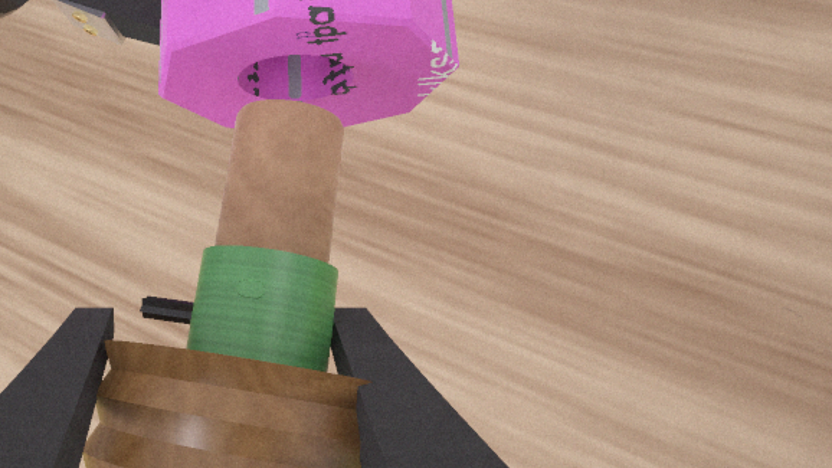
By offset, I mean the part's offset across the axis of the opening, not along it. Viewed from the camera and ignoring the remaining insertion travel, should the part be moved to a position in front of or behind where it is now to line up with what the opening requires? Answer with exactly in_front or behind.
behind
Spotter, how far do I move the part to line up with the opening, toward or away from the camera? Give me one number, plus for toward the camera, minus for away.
-5.5 mm
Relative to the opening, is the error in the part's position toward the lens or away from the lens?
Toward the lens
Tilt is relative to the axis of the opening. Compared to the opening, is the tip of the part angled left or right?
Right.
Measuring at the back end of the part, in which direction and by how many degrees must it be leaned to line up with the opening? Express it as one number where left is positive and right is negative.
-9°
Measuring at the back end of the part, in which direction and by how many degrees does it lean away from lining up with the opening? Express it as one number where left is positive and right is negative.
+9°
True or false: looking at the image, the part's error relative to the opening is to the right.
False
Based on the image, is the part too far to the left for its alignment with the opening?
Yes
